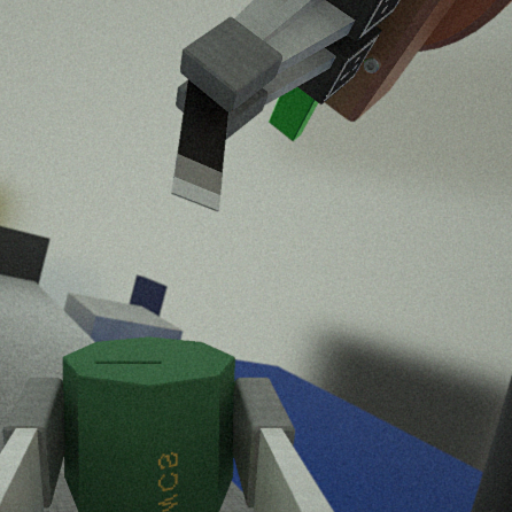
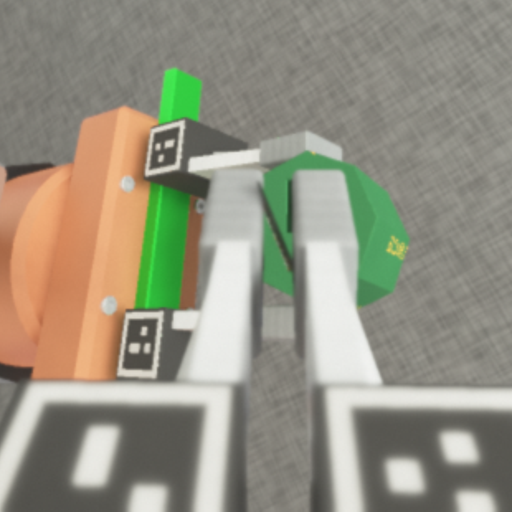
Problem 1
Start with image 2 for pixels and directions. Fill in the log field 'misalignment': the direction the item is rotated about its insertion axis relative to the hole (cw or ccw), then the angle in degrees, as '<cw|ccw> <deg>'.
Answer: ccw 24
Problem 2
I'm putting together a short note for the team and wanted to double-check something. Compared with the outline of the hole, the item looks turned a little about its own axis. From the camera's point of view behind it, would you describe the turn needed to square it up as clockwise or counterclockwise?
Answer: Clockwise
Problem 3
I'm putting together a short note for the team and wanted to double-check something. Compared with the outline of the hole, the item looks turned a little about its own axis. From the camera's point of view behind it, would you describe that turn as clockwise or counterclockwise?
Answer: Counterclockwise
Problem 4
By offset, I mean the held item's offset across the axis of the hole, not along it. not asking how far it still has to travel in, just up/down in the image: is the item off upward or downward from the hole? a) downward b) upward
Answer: a
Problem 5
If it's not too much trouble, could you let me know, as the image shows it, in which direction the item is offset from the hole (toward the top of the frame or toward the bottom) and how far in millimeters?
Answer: Toward the bottom of the frame, 7.2 mm
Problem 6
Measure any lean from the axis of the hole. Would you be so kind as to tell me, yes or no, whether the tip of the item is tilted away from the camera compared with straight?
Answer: Yes
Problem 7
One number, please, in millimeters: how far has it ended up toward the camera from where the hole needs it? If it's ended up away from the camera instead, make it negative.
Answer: +17.7 mm
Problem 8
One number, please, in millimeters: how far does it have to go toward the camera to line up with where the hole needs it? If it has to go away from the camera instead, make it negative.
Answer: -17.7 mm
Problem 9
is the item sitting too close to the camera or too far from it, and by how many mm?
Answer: too close to the camera, 17.7 mm
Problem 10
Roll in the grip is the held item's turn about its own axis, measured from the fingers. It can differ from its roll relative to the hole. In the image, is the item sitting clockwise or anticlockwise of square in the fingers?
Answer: anticlockwise
